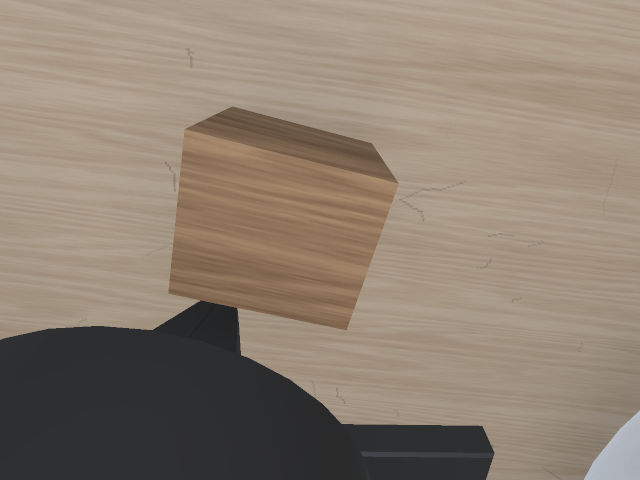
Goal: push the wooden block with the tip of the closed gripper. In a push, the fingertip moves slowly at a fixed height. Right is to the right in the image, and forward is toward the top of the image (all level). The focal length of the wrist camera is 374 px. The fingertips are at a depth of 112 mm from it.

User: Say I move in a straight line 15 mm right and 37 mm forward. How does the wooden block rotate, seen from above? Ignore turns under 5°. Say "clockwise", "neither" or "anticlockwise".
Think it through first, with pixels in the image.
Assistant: The push goes from (225, 309) to (267, 190).
In the image, it goes mostly up.
The center of mass is at (284, 208). Projected to the push's height, it's at (286, 198).
The push's line passes left of the center of mass.
Pushing up, left of the center of mass, turns it clockwise.
Answer: clockwise
